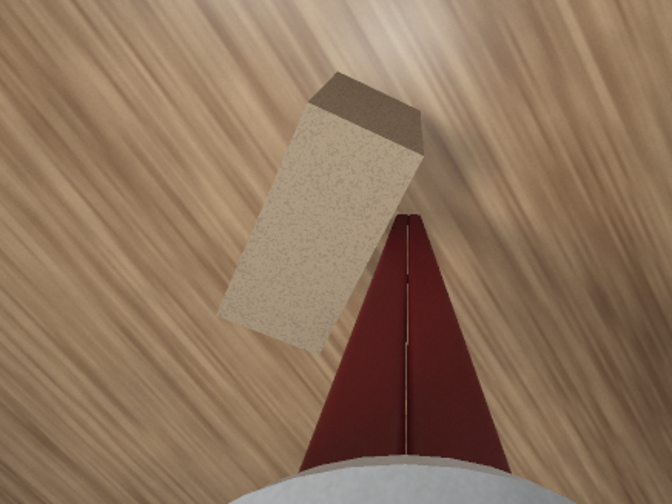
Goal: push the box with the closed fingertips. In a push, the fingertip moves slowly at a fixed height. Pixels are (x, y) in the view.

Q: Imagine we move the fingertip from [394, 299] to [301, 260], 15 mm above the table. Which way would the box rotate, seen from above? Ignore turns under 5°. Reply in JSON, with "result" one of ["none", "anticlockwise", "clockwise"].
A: {"result": "clockwise"}
